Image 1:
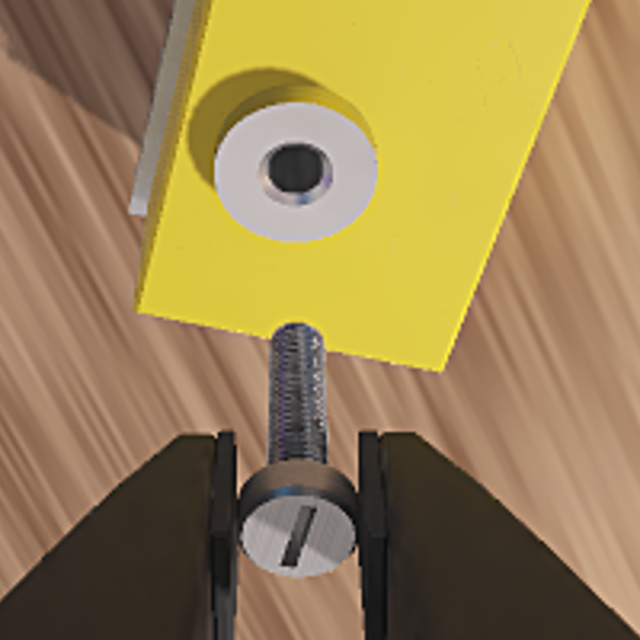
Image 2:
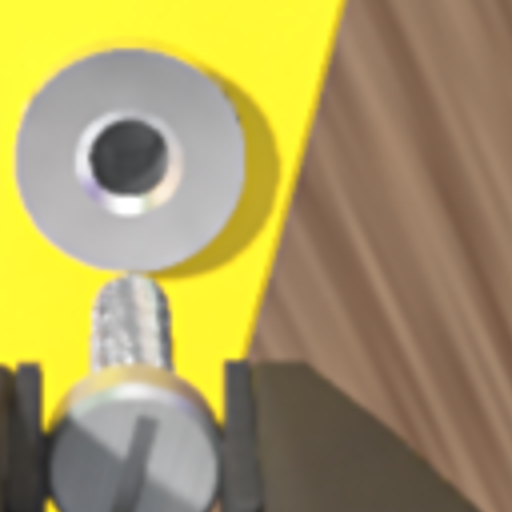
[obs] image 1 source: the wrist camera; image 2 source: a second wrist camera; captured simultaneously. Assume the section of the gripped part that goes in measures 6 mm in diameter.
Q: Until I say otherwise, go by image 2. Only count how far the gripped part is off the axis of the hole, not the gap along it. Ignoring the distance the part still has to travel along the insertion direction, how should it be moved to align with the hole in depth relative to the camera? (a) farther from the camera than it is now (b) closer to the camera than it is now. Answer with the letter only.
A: b
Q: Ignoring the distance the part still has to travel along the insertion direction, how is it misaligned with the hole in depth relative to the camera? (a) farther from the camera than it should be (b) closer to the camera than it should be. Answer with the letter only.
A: a
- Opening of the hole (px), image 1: (295, 174)
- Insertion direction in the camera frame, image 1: [0.01, -0.54, 0.84]
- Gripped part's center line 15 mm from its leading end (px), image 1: (297, 435)
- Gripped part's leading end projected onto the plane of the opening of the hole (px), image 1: (294, 165)
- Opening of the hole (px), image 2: (129, 162)
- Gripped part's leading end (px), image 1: (297, 342)
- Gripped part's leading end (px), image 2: (131, 309)
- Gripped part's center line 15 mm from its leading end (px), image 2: (132, 387)
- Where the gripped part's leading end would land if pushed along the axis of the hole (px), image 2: (130, 175)
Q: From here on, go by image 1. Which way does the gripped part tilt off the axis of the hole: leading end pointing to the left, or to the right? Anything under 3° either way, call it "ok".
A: ok
